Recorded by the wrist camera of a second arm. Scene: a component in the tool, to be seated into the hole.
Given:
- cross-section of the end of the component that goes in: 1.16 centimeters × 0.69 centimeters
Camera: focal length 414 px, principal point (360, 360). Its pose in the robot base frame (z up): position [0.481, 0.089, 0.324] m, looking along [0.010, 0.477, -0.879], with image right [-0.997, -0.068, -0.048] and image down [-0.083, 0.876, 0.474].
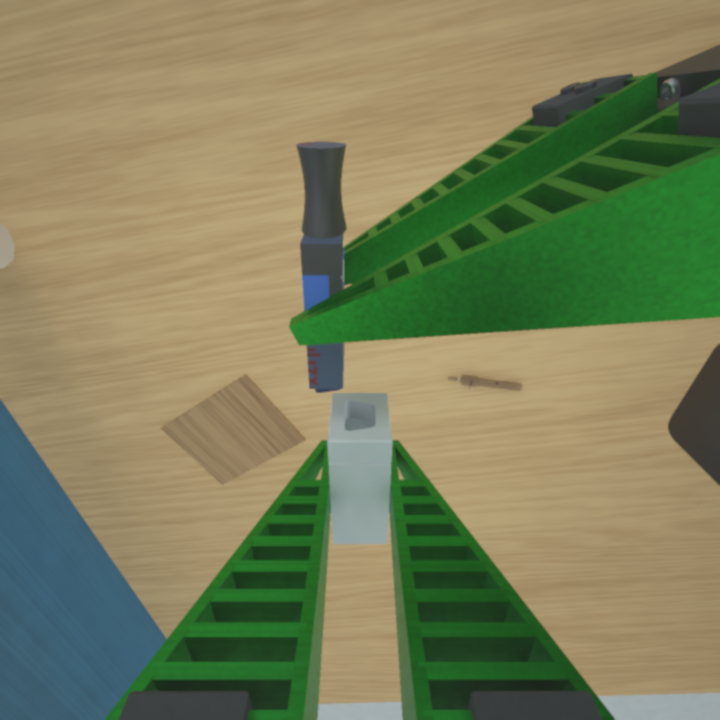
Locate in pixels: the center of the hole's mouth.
(359, 414)
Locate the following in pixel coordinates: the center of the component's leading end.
(329, 381)
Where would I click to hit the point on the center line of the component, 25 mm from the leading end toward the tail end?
(326, 292)
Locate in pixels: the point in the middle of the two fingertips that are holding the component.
(302, 304)
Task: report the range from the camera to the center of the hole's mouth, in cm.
11.1 cm
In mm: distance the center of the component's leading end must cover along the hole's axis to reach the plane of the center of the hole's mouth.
8.0 mm
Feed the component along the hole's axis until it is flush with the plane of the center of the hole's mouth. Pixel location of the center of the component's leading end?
(330, 405)
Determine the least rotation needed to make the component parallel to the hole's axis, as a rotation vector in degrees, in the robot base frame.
[0, 0, 1]
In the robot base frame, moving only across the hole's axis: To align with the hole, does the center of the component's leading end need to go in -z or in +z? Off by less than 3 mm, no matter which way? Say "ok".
+z
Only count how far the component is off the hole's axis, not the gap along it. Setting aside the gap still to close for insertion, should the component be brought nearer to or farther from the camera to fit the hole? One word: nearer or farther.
nearer
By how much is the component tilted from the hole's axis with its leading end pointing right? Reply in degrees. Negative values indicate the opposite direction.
-1
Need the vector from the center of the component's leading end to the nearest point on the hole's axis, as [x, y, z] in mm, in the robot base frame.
[-8.3, -0.4, 3.8]
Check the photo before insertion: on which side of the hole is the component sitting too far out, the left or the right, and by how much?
The left, 7.9 mm
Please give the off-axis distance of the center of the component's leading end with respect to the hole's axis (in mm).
9.1 mm
